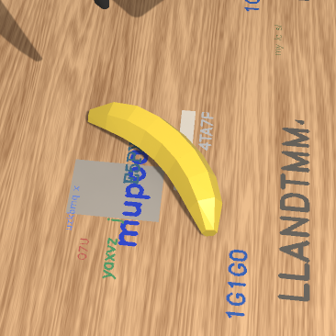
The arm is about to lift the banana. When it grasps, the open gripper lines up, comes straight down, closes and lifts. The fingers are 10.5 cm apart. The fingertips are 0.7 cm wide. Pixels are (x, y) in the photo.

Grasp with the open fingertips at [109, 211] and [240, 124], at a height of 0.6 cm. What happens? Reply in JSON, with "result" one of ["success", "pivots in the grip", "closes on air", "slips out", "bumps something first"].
{"result": "success"}
